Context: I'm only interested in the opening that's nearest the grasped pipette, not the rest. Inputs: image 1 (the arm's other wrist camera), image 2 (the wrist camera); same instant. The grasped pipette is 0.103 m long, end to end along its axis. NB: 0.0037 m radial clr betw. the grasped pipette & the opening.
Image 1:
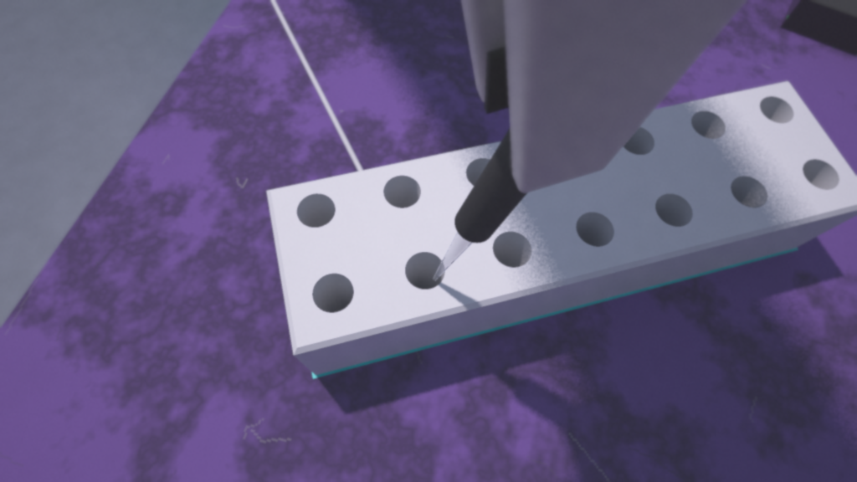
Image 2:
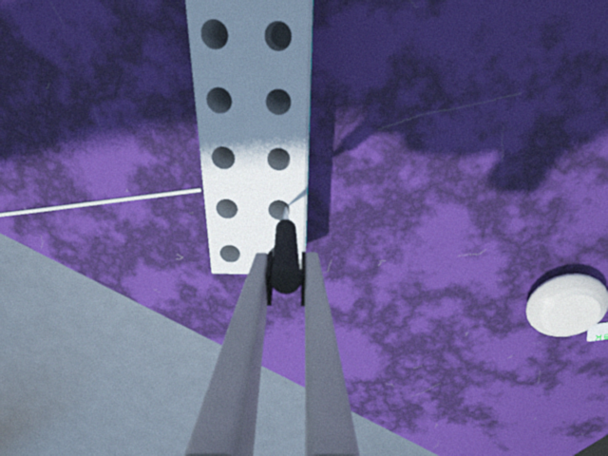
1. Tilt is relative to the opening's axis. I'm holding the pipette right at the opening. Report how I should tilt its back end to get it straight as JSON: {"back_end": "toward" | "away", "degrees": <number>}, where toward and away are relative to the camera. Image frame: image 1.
{"back_end": "toward", "degrees": 2}

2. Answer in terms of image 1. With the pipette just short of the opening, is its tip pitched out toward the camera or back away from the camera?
Out toward the camera

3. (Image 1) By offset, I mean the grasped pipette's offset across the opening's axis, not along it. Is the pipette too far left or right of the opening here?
right

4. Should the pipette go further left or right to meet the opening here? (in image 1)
left

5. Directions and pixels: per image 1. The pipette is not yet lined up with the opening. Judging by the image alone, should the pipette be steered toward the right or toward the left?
Toward the left

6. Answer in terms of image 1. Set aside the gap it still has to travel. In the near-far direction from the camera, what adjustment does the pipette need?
Move it farther from the camera.

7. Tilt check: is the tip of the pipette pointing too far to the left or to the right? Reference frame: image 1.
left

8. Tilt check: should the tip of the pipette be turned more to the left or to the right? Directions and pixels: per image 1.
right

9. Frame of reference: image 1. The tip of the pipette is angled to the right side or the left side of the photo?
It is angled to the left side.
